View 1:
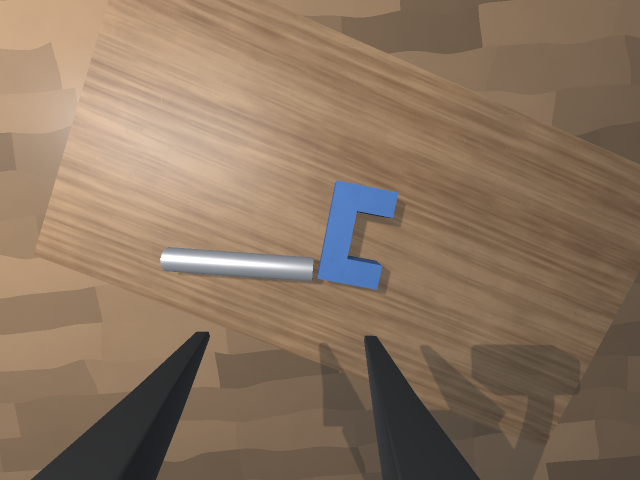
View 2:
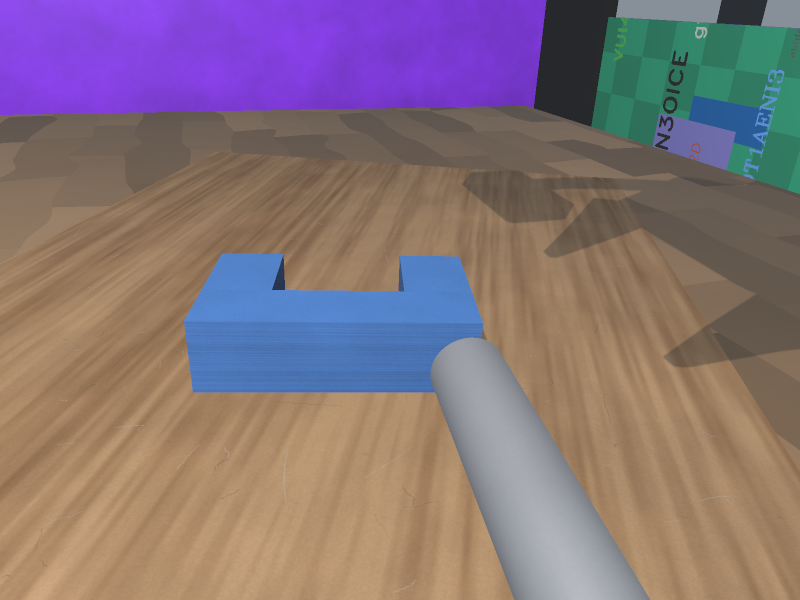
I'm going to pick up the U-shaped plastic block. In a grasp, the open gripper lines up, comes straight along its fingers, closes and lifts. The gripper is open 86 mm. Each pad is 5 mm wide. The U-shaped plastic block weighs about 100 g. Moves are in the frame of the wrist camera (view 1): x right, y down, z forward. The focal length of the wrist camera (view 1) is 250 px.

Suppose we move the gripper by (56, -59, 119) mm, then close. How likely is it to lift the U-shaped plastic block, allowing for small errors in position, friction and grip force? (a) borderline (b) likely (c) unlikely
b
